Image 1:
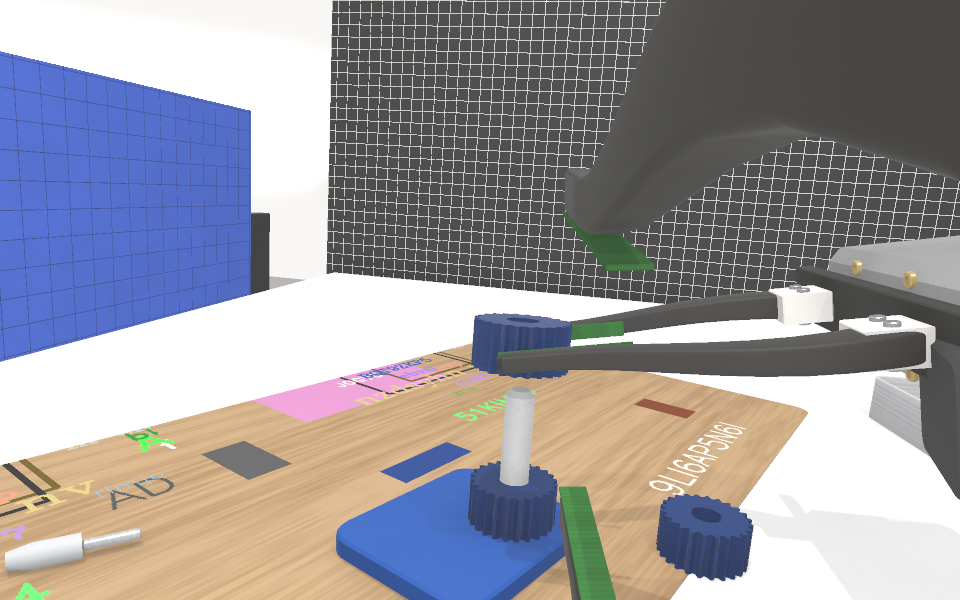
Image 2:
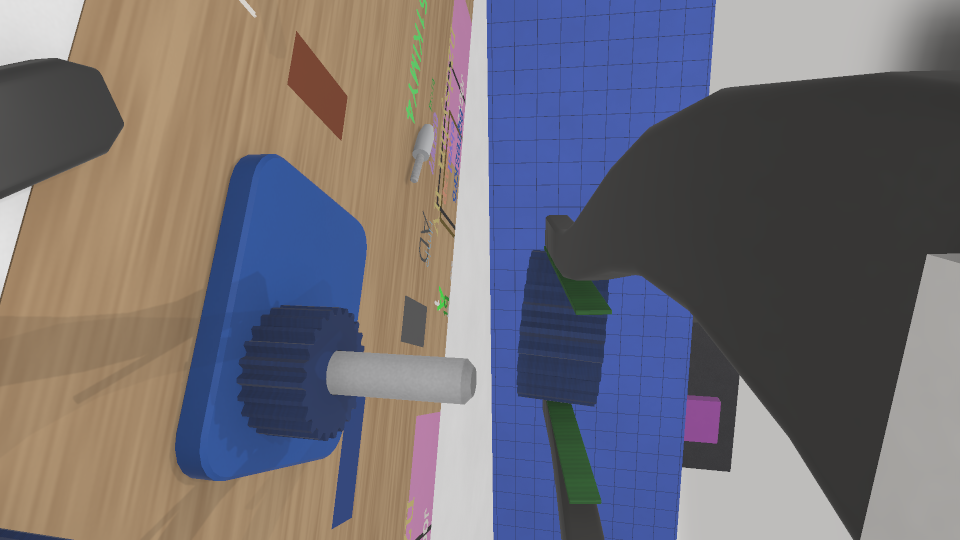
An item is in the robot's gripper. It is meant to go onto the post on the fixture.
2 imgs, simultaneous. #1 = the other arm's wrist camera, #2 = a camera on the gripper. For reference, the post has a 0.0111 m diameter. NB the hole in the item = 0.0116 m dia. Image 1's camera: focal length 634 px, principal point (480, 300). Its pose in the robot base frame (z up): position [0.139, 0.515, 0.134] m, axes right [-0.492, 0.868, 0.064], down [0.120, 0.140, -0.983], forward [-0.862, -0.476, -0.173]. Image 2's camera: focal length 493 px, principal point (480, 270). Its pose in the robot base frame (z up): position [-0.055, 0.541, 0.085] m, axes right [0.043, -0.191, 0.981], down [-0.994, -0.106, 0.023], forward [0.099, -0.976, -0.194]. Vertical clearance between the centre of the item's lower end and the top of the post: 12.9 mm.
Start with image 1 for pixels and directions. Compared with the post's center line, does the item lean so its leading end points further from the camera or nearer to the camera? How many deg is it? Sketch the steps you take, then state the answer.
If it were straight, the item would be seen about 74° from end-on
It's seen about 78° from end-on
Its rear end leans 78 - 74 = 4° further from the camera, so its leading end points nearer to the camera
Answer: 4 deg nearer
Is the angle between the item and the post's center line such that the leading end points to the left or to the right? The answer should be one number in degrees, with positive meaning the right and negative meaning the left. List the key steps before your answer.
Leading end at (519, 367)
10 mm back along its center line: (521, 339)
If it were straight, that would be at (521, 339)
The difference has a component of 0.1 px to the right
At about 2.91 px/mm, that's 0.1 / 2.91 = 0.0 mm
Its rear end leans asin(0.0 / 10) = 0° that way
Answer: 0
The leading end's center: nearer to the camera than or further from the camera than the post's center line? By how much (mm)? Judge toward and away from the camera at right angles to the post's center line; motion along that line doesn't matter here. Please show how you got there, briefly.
Image 1: leading end at (519, 367), post at (521, 389)
Image 2: leading end at (526, 322), post at (473, 381)
Let g be the gap along the axis, d the offset away from image 1's camera, and s the offset to the right in image 1
s ≈ -1.2 mm
In image 1 it looks 7.4 mm out along the axis: 0.95 g + 0.3 d = 7.4
In image 2 it looks -14.3 mm across the axis (down is positive): 0.85 d + 0.53 s = -14.3
Solving: g = 12.9 mm, d = -16.1 mm
Answer: 16.1 mm nearer
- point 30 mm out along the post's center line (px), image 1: (527, 311)
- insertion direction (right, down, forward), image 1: [-0.06, 0.98, 0.17]
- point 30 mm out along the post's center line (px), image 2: (599, 390)
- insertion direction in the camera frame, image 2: [-0.98, -0.02, 0.19]
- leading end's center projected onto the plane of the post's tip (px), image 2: (471, 319)
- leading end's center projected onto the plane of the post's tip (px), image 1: (516, 403)
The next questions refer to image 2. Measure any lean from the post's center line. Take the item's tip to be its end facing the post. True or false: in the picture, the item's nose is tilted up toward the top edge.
True
